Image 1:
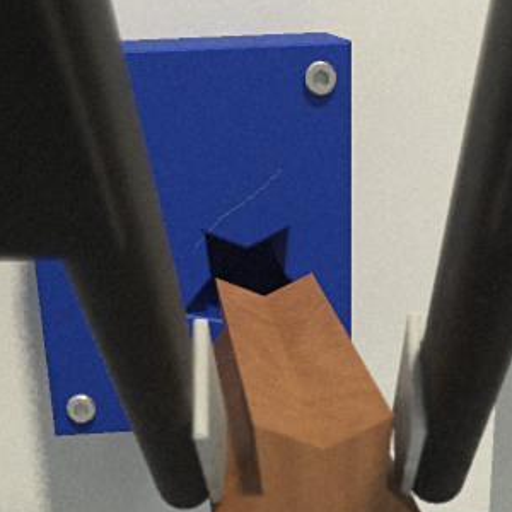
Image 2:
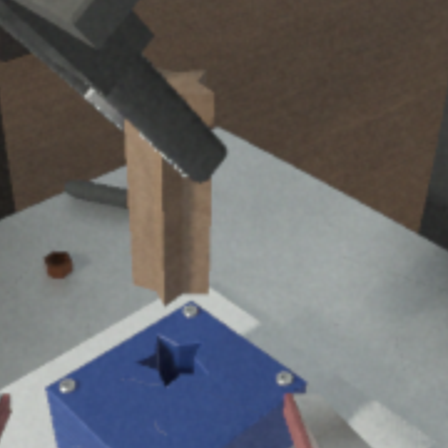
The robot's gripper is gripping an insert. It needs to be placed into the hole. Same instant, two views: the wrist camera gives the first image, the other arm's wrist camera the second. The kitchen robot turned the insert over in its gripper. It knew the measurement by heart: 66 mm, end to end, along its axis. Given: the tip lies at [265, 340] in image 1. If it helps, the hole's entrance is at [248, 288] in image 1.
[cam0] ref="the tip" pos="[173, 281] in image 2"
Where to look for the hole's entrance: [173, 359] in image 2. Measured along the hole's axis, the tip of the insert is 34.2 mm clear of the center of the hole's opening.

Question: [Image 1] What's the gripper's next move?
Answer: It's lined up and straight, so push it straight in.

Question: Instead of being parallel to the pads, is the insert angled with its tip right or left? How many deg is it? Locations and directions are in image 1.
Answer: 7° left
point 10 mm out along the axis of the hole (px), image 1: [253, 302]
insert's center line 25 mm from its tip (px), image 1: [283, 390]
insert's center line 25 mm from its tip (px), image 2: [172, 214]
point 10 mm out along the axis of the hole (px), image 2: [173, 338]
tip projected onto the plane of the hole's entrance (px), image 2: [173, 359]
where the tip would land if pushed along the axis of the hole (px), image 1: [248, 289]
